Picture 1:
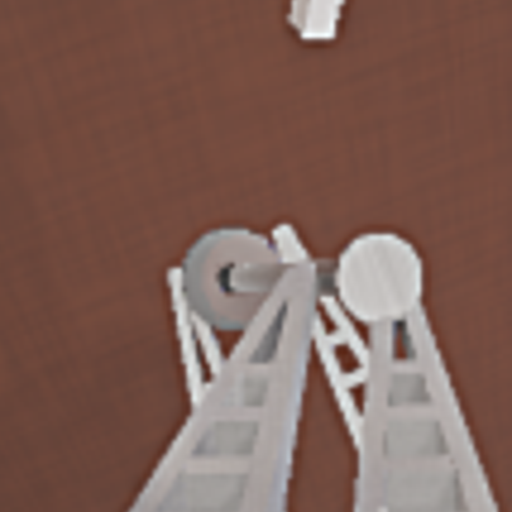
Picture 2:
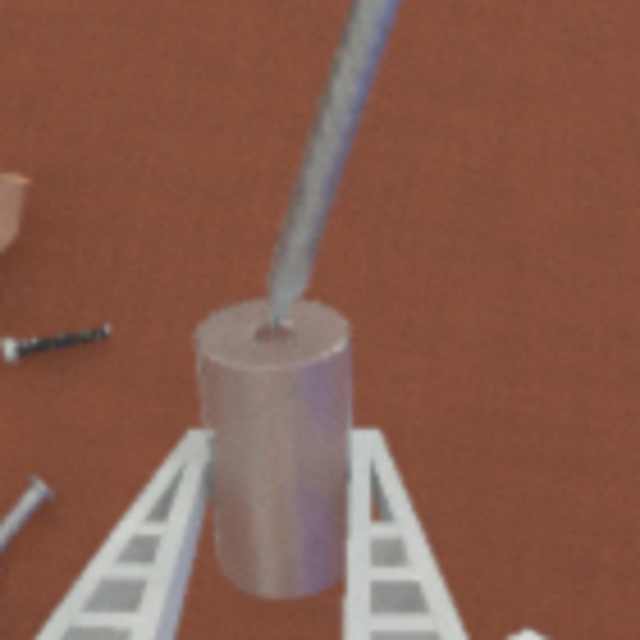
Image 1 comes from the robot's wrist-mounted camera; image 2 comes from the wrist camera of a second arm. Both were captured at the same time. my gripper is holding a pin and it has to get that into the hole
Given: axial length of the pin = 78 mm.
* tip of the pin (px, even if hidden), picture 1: (232, 278)
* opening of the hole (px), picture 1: (231, 278)
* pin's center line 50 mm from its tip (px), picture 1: (311, 278)
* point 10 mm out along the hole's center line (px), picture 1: (226, 278)
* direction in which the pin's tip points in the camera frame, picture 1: [-0.42, 0.01, 0.91]
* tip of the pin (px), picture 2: (273, 327)
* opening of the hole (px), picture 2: (272, 329)
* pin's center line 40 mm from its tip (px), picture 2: (364, 36)
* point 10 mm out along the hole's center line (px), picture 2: (268, 257)
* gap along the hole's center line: 0 mm
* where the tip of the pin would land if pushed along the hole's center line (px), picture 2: (273, 329)
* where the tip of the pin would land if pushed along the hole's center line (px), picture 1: (232, 278)
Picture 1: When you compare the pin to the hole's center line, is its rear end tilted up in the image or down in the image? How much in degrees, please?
0.0°
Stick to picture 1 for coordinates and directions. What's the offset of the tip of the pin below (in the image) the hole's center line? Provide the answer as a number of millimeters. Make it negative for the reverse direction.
0
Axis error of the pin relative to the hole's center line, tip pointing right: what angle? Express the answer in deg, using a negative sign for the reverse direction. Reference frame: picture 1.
-18.6
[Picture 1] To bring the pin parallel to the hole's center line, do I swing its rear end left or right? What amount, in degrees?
left, 18.6°
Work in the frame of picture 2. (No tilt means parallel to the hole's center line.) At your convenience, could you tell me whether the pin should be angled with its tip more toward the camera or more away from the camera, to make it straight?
Toward
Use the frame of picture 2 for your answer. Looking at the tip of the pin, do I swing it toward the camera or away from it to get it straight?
Toward
